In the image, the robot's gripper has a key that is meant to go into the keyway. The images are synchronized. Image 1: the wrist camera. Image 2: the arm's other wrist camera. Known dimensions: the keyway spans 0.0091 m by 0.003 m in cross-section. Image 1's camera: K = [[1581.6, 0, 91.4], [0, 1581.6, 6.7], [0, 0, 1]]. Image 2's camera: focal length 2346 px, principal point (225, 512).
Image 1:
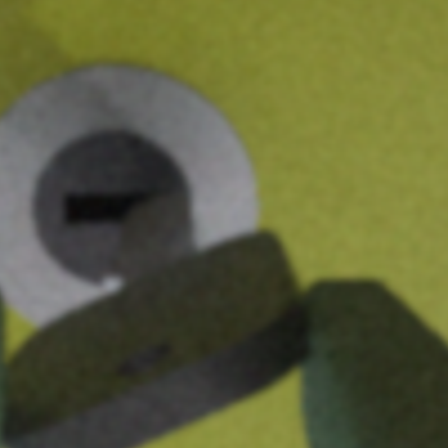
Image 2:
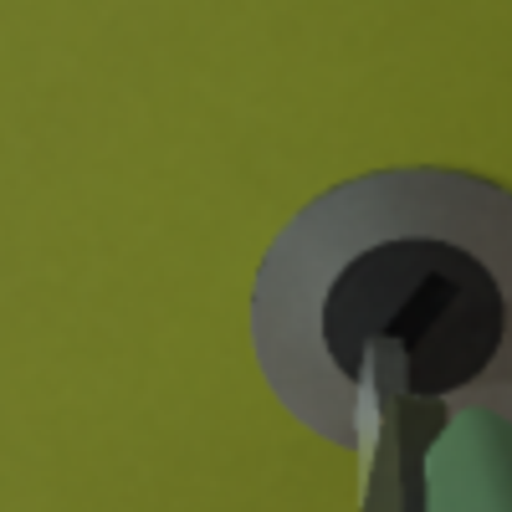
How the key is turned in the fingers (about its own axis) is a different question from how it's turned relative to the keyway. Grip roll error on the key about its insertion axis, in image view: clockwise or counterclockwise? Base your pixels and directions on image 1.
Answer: counterclockwise

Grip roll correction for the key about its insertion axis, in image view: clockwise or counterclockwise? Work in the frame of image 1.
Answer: clockwise

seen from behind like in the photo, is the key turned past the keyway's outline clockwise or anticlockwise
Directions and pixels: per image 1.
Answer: anticlockwise

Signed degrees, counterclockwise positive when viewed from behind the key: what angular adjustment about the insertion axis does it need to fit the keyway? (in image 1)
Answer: -25.1

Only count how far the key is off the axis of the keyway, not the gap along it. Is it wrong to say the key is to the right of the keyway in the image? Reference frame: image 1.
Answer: No

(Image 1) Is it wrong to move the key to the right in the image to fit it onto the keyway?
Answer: Yes

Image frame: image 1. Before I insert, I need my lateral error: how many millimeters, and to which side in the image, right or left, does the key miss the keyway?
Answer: 3.6 mm, right
